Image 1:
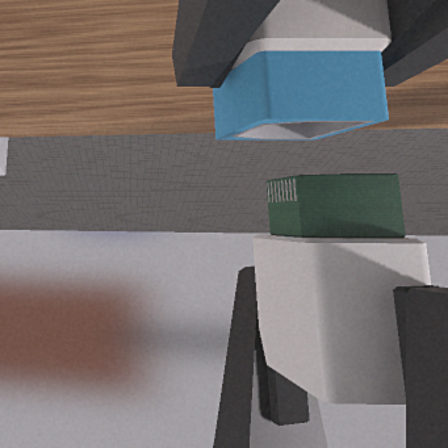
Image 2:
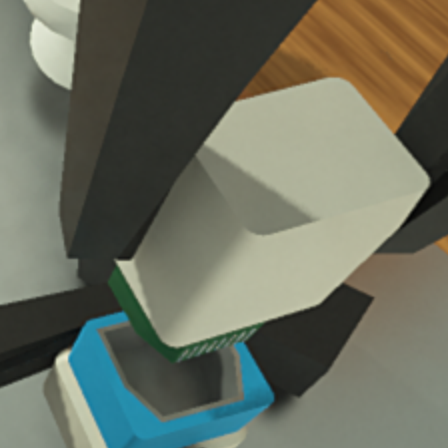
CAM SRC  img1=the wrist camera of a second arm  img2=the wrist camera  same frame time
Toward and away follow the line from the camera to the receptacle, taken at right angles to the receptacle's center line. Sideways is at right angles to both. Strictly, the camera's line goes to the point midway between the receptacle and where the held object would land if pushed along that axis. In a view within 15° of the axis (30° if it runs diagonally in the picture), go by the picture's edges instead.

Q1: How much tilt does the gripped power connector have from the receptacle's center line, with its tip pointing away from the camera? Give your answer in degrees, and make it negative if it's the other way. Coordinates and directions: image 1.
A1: 0.0

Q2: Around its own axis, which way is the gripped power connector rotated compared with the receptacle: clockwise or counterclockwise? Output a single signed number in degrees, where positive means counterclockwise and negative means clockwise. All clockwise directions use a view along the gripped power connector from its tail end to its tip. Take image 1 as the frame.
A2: 2.2

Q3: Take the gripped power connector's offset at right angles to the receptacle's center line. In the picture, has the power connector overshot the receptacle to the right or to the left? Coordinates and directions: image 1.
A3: It has overshot to the right.

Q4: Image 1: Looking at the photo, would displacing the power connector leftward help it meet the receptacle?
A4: Yes

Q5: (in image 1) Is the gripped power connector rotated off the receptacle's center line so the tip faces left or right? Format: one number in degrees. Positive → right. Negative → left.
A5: 0.0

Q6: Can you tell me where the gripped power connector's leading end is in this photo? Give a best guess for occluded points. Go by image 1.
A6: [322, 177]

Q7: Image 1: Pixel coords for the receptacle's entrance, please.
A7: [292, 130]

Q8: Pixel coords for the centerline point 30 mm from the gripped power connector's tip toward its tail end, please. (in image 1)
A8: [340, 366]

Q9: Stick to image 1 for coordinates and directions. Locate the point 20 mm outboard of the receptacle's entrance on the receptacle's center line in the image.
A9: [302, 250]

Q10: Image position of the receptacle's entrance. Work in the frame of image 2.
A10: [177, 361]

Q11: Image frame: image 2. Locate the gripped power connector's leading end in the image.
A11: [183, 309]

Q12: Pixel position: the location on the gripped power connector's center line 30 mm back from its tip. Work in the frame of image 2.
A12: [290, 165]

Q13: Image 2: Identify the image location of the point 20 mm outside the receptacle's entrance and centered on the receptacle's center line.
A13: [237, 289]

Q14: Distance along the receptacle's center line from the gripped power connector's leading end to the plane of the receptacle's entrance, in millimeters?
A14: 8.1 mm

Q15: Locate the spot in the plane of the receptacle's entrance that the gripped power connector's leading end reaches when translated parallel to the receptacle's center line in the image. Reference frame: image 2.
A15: [162, 336]

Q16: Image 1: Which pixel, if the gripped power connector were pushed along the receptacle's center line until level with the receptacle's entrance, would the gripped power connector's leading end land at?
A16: [318, 130]
